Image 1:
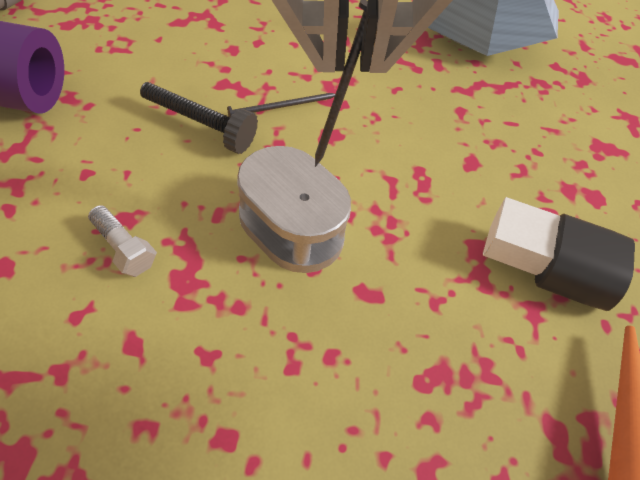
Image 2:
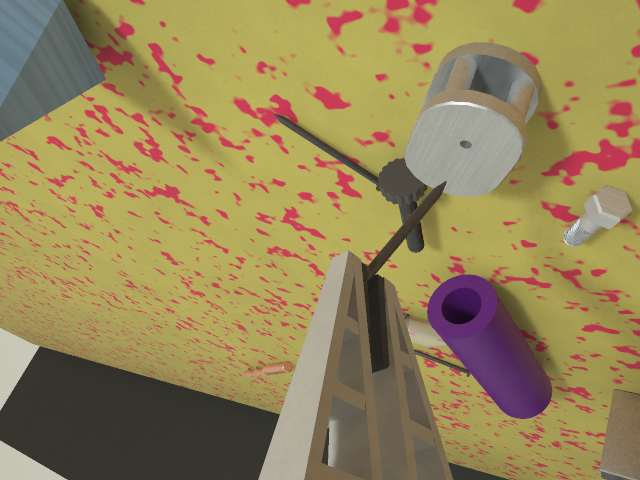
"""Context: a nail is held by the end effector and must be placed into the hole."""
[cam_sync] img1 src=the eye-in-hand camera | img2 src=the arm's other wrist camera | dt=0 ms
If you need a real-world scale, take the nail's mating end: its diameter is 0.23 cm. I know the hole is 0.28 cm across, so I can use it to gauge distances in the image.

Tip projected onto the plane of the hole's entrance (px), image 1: [311, 197]
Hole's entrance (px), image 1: [304, 197]
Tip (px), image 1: [315, 166]
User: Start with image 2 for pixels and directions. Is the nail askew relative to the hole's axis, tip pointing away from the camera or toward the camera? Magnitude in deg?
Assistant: 0°
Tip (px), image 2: [446, 181]
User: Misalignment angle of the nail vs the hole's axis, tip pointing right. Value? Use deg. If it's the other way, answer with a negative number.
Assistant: 18
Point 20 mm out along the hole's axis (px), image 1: [309, 143]
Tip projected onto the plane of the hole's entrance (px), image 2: [461, 139]
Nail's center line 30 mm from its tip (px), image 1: [353, 57]
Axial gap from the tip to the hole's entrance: 12 mm
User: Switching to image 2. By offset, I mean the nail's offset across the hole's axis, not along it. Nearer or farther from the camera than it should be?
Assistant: nearer
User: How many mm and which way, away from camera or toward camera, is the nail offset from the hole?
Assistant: 1 mm toward the camera.
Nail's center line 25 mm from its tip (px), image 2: [377, 263]
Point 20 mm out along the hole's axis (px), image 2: [440, 217]
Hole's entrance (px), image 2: [466, 144]
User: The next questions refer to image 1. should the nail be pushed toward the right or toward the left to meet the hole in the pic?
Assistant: toward the left
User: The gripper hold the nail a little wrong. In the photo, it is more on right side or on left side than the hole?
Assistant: Right side
